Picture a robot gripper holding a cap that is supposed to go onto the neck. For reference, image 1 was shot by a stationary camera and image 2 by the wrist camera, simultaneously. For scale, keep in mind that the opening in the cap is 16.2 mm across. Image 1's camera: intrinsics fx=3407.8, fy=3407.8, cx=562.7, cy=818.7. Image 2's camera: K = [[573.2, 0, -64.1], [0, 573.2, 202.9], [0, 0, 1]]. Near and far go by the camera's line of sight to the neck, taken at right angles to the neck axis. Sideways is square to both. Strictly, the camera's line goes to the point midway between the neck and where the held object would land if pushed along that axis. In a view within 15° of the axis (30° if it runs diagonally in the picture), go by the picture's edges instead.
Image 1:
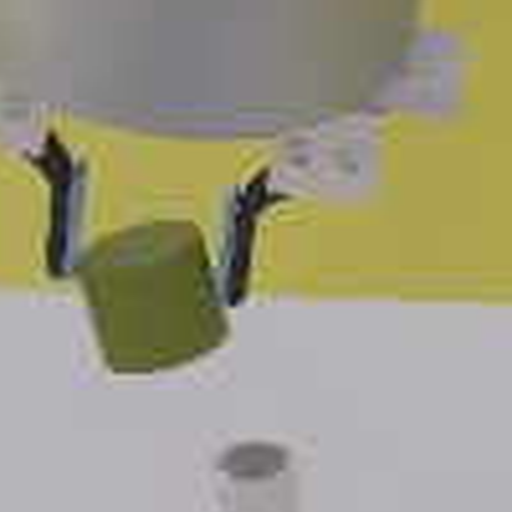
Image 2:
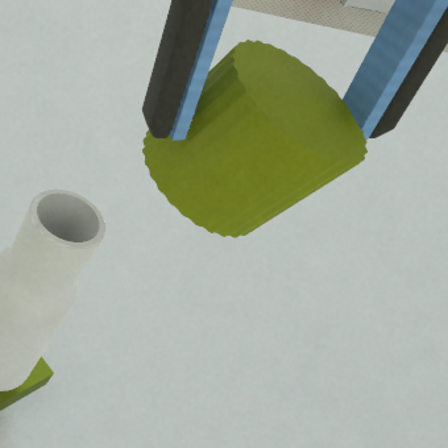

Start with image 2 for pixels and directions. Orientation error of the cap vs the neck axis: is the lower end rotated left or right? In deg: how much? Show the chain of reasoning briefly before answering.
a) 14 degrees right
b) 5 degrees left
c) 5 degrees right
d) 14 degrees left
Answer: Lower end at (200, 177)
10 mm back along its center line: (251, 137)
If it were straight, that would be at (236, 128)
The difference has a component of 17.9 px right
At about 7.5 px/mm, that's 17.9 / 7.5 = 2.4 mm
Its rear end leans asin(2.4 / 10) = 14° that way, so its lower end points left
Answer: d
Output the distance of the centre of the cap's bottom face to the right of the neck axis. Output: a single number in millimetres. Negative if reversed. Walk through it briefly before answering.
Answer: Lower end at (200, 177), neck at (68, 216)
Gap along the axis ≈ 18.9 mm
Pushed straight on, it lands at (147, 251)
Its miss has a component of 85.0 px right
Scale that way ≈ 5.71 px/mm
Offset = 85.0 / 5.71 = 14.9 mm
Answer: 14.9
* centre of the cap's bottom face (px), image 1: (167, 346)
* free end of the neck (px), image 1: (254, 460)
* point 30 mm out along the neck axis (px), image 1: (242, 304)
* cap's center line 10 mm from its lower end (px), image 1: (150, 291)
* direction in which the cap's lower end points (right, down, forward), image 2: [-0.38, 0.54, 0.76]
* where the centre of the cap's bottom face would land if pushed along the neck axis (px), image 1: (176, 442)
